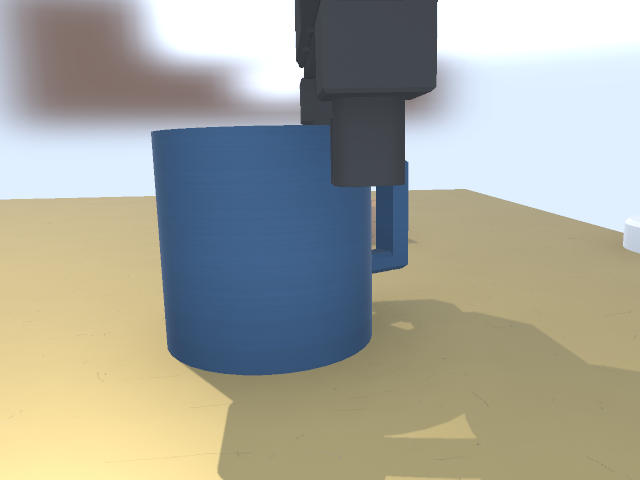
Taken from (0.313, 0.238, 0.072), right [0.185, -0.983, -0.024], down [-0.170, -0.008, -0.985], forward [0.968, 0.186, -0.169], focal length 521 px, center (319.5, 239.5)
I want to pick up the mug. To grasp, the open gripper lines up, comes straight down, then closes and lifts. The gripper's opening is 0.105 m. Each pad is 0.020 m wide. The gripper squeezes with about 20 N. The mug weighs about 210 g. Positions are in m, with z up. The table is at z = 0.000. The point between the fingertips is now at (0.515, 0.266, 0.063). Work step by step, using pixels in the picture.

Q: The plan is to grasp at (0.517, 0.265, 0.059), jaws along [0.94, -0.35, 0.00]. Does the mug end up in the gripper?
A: Open fingertips: (269, 195) and (400, 176)
Their height above the table: 0.059 m
Way in: a finger hits the mug at (255, 126).
Answer: No.
